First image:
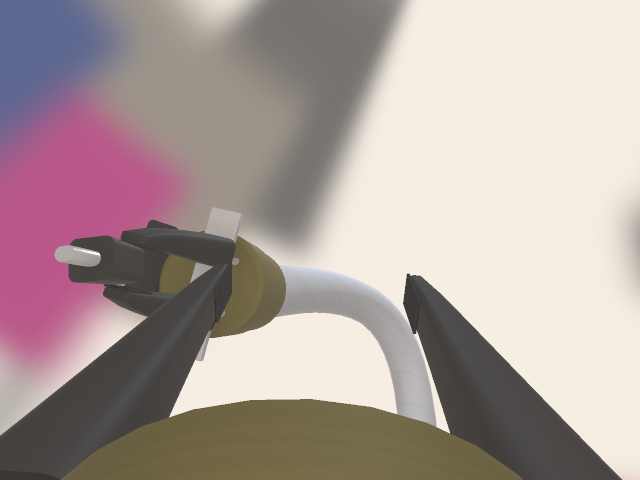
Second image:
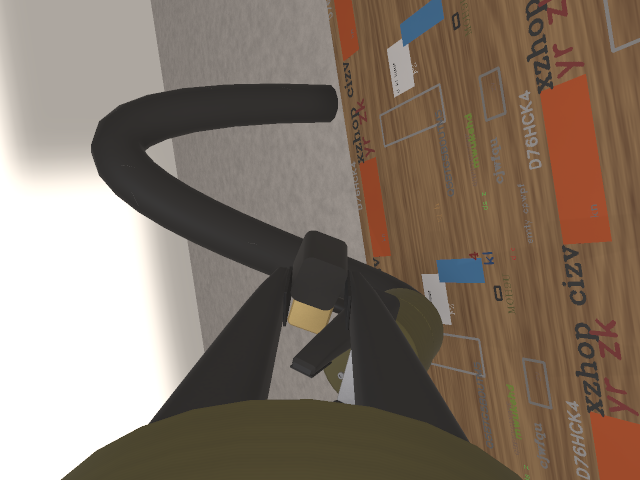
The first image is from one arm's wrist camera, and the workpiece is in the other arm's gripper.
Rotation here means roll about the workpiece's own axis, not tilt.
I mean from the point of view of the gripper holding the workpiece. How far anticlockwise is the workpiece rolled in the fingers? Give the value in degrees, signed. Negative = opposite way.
-18.5
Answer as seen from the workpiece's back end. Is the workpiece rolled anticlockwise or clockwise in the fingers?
clockwise
